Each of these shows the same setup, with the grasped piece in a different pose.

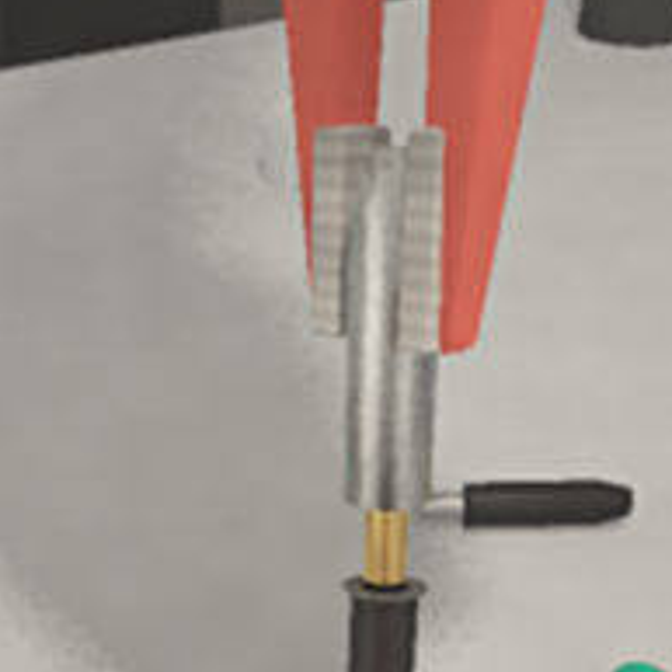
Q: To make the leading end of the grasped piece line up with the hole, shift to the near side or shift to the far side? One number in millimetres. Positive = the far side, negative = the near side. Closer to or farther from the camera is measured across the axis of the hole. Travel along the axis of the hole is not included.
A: 0.1
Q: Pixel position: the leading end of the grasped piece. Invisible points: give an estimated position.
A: (384, 583)

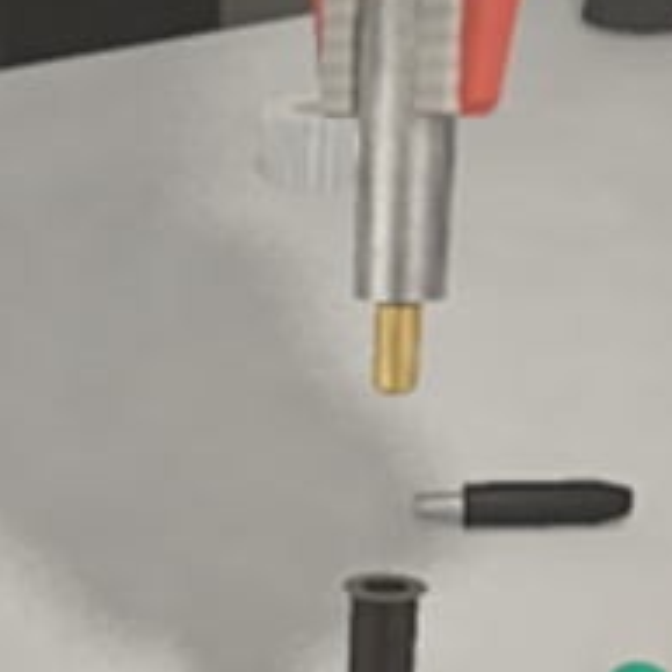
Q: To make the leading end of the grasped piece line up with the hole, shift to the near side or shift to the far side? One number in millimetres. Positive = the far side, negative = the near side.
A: 0.0
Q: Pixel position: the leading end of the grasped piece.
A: (394, 392)

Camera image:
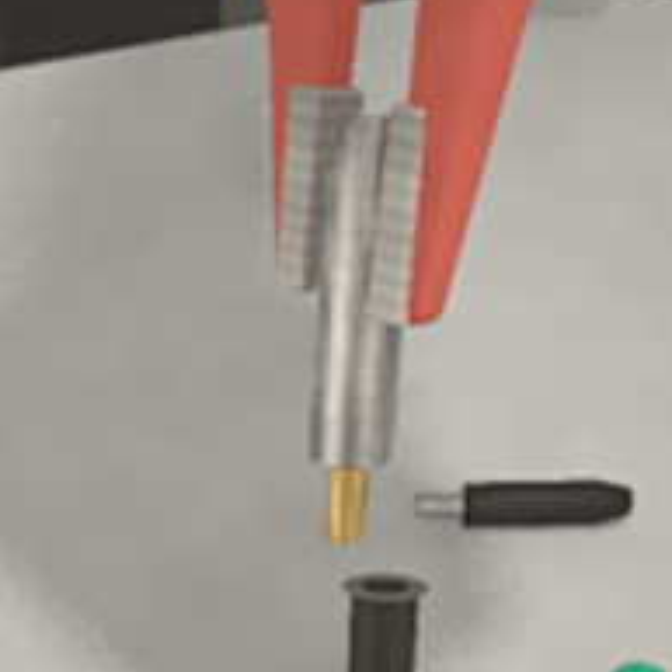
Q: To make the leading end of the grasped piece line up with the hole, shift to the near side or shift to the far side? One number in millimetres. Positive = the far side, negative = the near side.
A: -7.1
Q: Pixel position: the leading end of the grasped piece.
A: (343, 541)

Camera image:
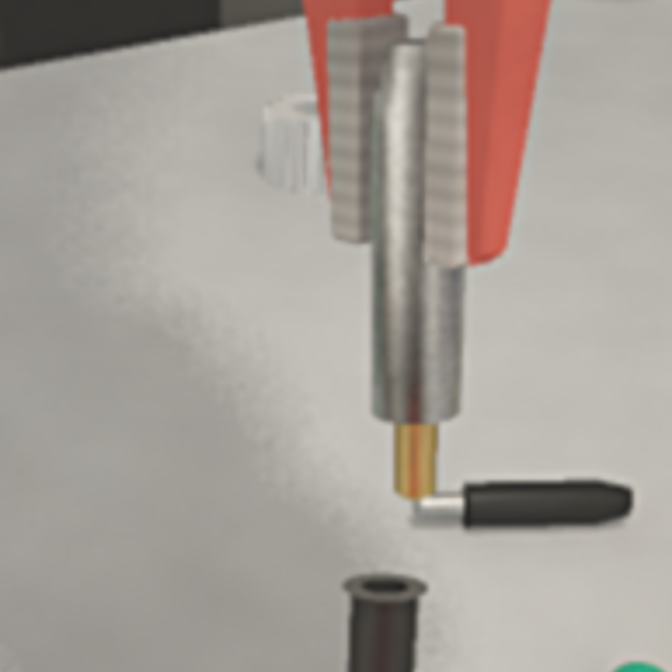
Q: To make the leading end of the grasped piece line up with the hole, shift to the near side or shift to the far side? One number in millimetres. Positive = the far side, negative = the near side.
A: -2.5
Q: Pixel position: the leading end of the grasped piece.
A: (414, 494)

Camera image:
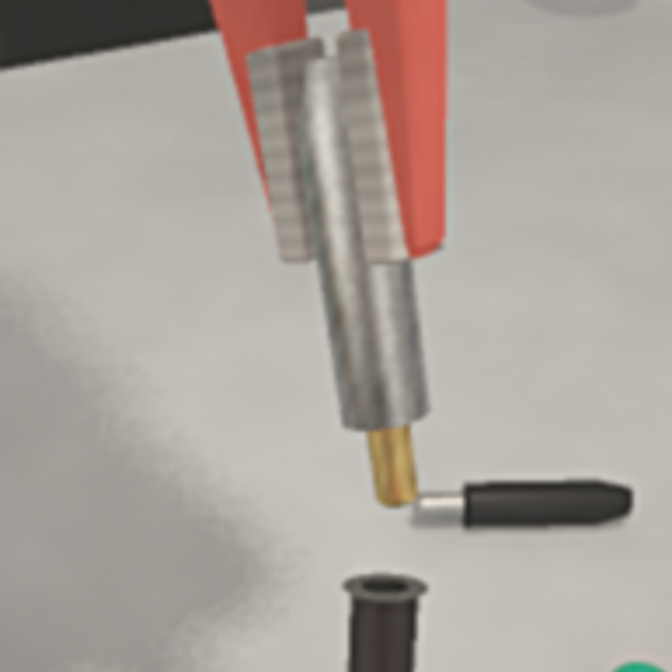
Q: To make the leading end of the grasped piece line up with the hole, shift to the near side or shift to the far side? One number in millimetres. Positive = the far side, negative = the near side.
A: -1.3
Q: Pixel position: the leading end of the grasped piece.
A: (398, 502)

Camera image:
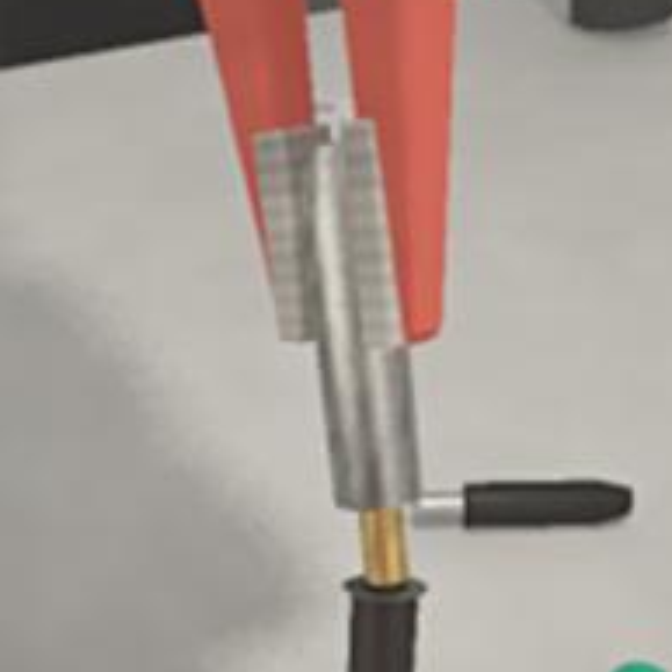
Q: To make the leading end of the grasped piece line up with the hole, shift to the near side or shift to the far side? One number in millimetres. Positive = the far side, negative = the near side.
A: 3.3
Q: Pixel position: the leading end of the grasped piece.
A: (387, 582)
